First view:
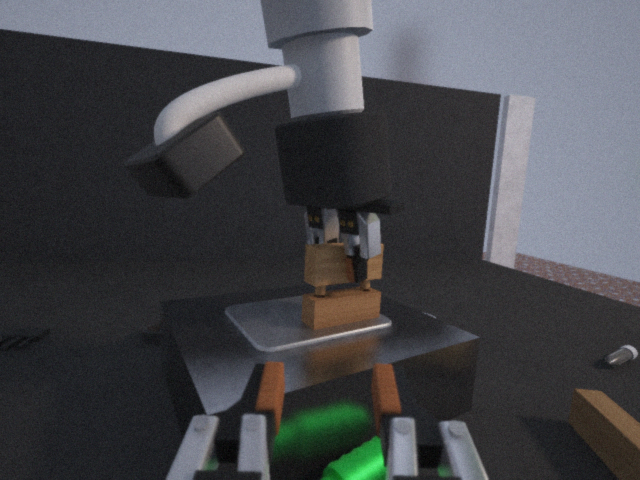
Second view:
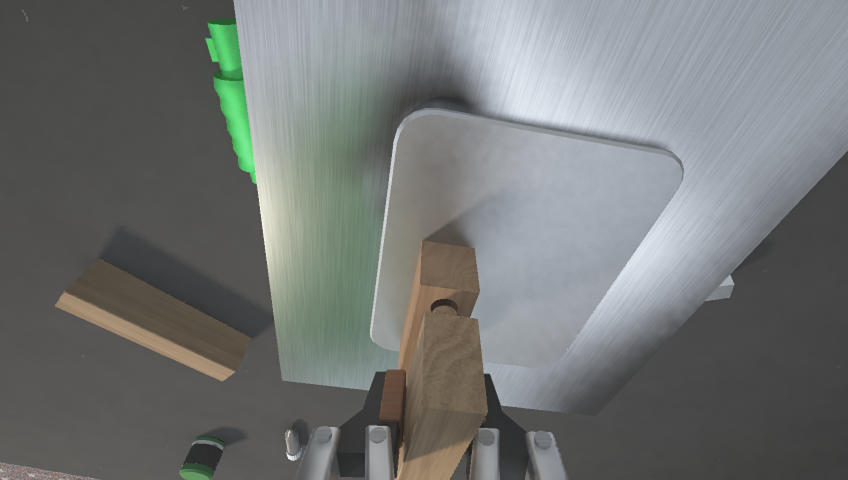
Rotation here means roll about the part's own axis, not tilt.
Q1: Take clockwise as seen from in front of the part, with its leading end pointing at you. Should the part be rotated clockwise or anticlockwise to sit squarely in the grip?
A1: clockwise
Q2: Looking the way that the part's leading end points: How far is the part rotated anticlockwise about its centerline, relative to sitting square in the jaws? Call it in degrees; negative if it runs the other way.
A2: -10
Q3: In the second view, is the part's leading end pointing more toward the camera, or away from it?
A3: away
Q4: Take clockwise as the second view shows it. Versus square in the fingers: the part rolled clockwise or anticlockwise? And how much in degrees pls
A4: 10° clockwise
